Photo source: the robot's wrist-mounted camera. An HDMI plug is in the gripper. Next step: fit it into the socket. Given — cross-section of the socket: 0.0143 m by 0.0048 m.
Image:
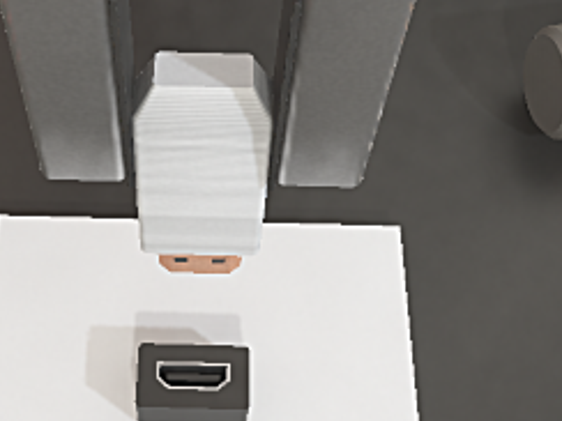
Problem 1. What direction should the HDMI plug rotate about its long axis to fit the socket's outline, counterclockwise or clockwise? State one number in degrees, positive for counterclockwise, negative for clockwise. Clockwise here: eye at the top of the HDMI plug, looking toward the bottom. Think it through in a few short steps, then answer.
Across its bottom, its midline runs from (158, 261) to (240, 263)
Matched to the socket, that would run from (158, 261) to (240, 263)
So it's rolled about 0°
Final answer: 0

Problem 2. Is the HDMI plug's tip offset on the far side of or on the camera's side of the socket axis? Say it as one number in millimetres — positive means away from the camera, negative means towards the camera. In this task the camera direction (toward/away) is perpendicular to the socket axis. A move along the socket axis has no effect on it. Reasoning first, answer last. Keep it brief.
Bottom at (199, 262), socket at (193, 375)
Gap along the axis ≈ 46.3 mm
Pushed straight in, it lands at (197, 364)
Its miss has a component of 11.4 px away from the camera
Scale that way ≈ 4.49 px/mm
Offset = 11.4 / 4.49 = 2.5 mm
Final answer: 2.5

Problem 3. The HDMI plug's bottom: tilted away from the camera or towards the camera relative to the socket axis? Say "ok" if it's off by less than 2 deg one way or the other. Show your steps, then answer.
If it were straight, the HDMI plug would be seen about 28° from end-on
It's seen about 32° from end-on
Its top leans 32 - 28 = 4° away from the camera, so its bottom points towards the camera
Final answer: towards
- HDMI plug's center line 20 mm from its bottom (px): (201, 193)
